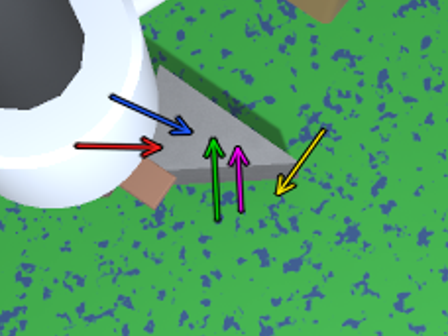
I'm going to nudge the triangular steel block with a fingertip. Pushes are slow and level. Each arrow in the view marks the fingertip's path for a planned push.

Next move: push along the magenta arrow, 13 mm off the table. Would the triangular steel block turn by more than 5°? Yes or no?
Yes
